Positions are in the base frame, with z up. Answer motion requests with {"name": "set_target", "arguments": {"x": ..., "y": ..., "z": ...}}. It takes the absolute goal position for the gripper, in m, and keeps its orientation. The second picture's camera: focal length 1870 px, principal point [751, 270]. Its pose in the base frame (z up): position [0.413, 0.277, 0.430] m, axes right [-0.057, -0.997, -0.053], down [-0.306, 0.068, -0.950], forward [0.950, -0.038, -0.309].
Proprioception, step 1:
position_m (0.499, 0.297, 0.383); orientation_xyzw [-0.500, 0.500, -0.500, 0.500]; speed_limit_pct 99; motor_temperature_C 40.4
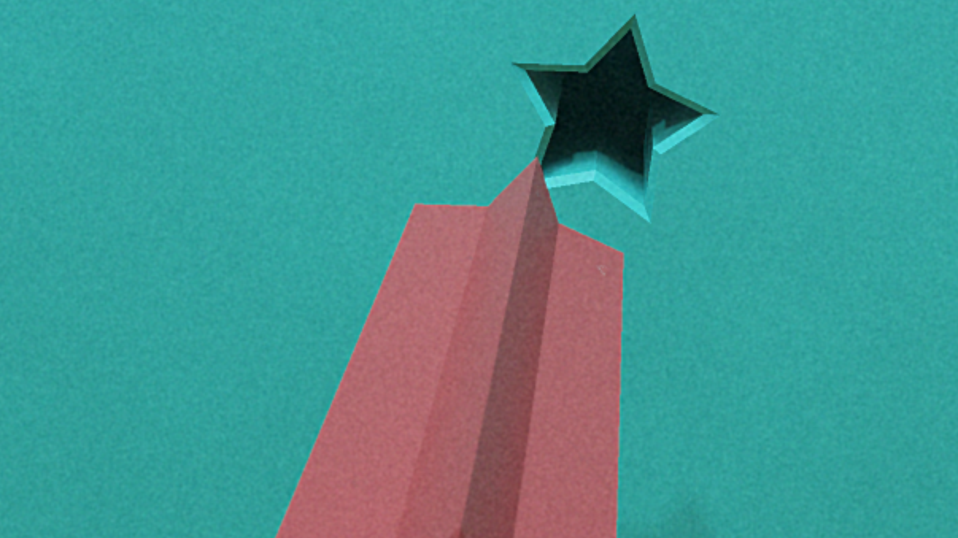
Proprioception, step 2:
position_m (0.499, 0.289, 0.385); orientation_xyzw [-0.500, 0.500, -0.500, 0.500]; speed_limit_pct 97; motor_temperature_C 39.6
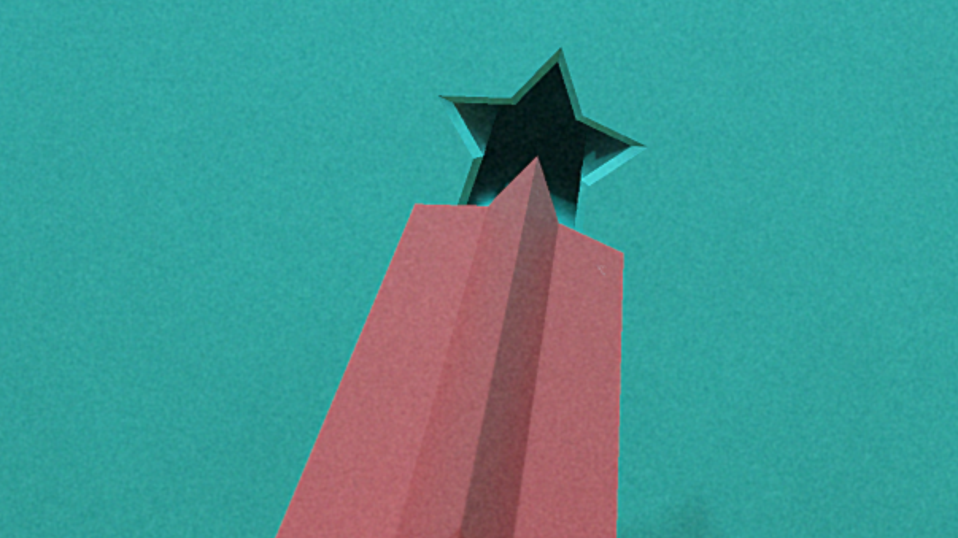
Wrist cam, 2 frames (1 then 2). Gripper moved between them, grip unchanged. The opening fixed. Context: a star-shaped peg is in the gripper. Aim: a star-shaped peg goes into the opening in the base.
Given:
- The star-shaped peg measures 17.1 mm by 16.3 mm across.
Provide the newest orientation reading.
[-0.500, 0.500, -0.500, 0.500]
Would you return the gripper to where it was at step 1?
{"name": "set_target", "arguments": {"x": 0.499, "y": 0.297, "z": 0.383}}
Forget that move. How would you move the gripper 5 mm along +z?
{"name": "set_target", "arguments": {"x": 0.499, "y": 0.289, "z": 0.390}}
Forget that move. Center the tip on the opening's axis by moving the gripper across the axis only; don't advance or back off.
{"name": "set_target", "arguments": {"x": 0.499, "y": 0.289, "z": 0.385}}
